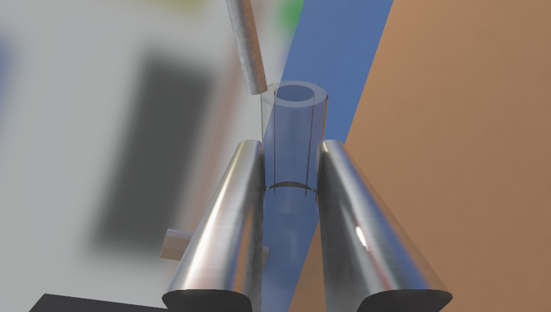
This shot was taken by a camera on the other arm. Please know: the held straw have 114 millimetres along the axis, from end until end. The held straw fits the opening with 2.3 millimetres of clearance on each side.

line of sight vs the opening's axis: 66.4 degrees
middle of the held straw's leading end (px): [257, 91]
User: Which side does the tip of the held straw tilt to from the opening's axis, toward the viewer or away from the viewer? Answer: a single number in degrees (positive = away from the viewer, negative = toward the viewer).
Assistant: -5.0
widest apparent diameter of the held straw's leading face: 21 px
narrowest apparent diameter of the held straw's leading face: 6 px
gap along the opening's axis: 1 mm
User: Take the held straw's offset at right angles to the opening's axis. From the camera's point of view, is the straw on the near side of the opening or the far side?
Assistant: The near side.
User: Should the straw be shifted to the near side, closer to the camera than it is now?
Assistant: No
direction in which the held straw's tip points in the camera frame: [0.17, 0.85, 0.50]
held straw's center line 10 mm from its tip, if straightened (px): [255, 44]
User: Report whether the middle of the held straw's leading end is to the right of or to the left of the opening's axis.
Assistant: left
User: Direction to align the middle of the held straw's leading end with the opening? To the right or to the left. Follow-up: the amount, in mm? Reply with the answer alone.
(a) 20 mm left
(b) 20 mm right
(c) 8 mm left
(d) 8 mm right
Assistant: d
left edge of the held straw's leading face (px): [247, 92]
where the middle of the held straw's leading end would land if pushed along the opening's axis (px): [257, 96]
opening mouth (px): [294, 92]
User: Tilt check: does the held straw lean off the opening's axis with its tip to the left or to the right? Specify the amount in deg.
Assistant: right, 9.9 degrees
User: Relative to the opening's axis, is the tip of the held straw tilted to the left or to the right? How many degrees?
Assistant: right, 9.9 degrees
